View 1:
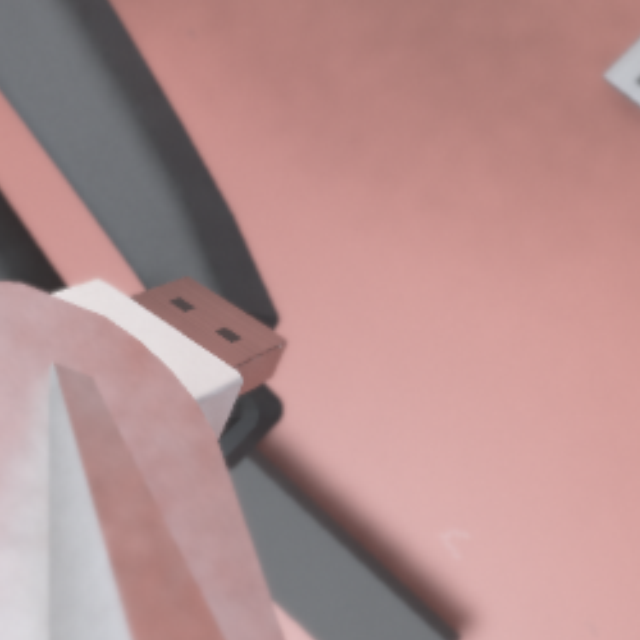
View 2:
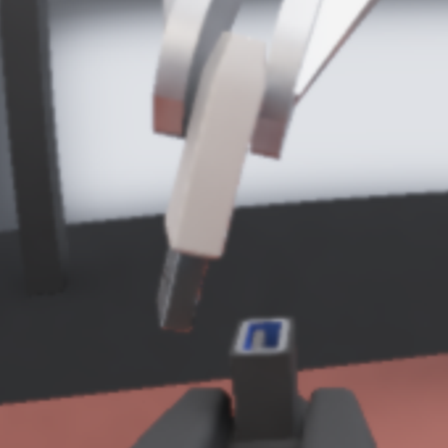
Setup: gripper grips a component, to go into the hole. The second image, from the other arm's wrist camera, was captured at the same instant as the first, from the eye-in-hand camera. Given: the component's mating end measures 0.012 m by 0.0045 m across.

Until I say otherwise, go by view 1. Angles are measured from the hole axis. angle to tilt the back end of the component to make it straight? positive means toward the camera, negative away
+13°

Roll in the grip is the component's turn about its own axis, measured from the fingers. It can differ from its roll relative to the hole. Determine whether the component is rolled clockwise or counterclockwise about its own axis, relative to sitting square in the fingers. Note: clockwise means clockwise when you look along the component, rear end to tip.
counterclockwise

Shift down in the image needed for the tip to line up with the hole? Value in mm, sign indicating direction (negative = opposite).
5.9

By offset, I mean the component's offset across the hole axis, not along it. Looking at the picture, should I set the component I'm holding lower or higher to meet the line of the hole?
lower

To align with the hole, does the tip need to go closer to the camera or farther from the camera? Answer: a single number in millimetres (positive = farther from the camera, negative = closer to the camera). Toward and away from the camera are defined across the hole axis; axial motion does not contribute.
13.2

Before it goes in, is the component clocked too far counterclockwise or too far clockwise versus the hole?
counterclockwise

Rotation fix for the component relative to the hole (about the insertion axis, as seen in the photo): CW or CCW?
CW
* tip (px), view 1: (229, 326)
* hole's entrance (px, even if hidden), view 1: (118, 393)
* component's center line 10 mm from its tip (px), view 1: (170, 351)
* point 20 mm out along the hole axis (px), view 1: (18, 405)
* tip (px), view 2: (173, 316)
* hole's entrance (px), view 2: (263, 335)
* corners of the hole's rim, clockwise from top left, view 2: (249, 322), (282, 321), (278, 349), (242, 350)
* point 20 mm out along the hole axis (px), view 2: (255, 199)
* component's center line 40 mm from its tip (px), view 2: (239, 53)
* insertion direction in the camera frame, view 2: [0.01, 0.94, 0.33]
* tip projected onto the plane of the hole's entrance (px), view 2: (174, 330)
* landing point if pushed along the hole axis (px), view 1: (236, 326)

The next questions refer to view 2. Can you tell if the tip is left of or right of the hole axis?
left

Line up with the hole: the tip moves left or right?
right

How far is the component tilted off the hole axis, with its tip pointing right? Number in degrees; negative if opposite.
-17

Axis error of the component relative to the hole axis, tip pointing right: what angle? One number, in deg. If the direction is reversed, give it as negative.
-17
